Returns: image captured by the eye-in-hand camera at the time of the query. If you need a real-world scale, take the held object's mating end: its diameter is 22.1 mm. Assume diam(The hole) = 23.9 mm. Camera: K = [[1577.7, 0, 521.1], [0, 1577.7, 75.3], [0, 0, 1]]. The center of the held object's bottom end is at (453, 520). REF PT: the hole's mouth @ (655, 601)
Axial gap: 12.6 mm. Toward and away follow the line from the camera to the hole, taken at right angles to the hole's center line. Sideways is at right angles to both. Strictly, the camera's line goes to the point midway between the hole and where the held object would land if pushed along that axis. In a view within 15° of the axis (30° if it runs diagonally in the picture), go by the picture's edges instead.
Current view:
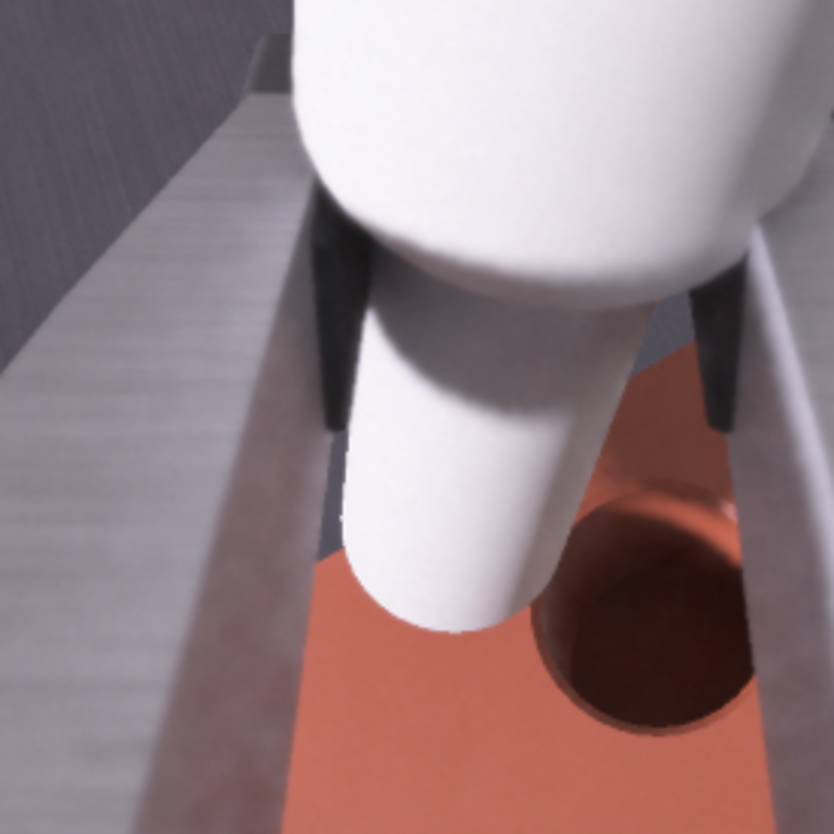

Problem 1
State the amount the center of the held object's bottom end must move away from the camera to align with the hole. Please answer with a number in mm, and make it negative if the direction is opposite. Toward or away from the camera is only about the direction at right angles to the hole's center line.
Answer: -12
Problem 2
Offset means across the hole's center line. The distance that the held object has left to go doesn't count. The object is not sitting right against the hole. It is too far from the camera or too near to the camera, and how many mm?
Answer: Too far from the camera, by 12 mm.
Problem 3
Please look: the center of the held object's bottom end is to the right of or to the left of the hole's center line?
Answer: Left
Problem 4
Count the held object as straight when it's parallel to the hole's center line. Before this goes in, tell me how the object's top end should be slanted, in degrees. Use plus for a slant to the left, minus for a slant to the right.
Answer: +16.1°
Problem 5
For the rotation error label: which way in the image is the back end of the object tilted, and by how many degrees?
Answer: Right, 16.1°
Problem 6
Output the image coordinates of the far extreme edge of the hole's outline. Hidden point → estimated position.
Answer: (608, 497)
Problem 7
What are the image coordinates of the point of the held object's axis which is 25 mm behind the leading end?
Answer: (480, 404)
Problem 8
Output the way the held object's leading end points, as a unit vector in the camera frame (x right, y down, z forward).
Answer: [-0.13, 0.62, 0.77]
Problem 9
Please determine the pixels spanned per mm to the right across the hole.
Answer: 9.8
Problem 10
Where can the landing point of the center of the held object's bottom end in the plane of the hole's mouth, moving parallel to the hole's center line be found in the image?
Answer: (474, 557)
